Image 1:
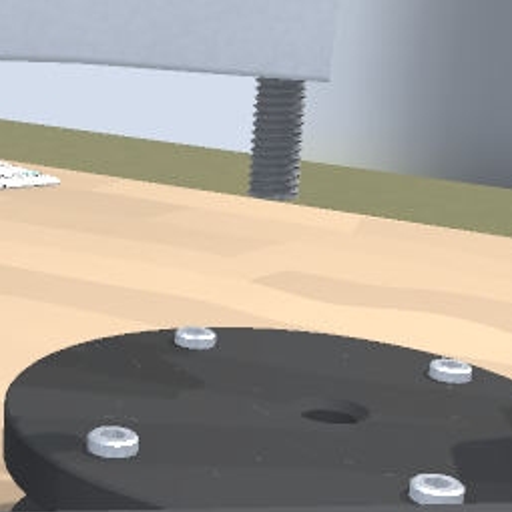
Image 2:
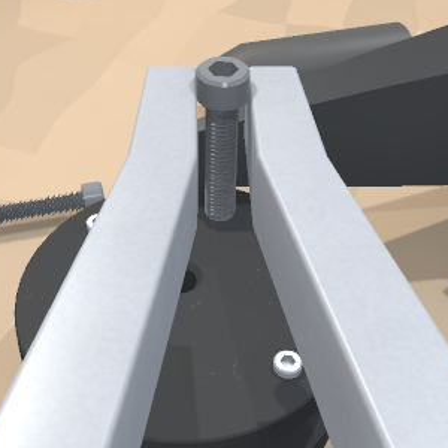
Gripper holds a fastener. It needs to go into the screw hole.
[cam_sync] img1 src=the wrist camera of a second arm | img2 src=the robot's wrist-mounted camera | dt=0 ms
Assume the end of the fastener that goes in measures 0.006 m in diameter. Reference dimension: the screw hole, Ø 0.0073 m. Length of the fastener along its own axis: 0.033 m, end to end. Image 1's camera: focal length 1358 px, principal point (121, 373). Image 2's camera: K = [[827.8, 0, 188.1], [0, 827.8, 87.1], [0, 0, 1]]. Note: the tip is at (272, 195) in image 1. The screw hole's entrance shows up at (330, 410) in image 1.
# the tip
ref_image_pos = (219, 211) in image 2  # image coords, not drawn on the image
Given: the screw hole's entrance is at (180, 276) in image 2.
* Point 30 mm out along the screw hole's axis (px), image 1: (357, 168)
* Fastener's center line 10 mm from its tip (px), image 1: (279, 106)
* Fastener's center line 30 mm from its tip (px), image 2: (222, 81)
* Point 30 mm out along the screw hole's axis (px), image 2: (179, 169)
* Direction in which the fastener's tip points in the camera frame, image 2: [0.00, 0.83, 0.56]
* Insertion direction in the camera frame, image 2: [0.00, 0.83, 0.55]
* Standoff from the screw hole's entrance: 27.3 mm
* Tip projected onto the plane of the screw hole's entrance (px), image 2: (217, 309)
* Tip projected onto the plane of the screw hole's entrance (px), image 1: (251, 422)
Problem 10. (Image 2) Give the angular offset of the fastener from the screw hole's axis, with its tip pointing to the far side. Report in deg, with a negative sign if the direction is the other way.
1
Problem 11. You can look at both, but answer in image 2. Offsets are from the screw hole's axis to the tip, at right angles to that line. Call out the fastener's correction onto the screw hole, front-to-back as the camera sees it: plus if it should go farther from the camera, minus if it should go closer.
+9.1 mm
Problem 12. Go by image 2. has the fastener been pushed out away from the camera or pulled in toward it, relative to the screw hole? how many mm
pulled in toward the camera, 9.1 mm
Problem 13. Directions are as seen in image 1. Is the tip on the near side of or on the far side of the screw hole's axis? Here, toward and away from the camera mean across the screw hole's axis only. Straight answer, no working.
Near side
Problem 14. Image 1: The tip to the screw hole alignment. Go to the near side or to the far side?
Far side
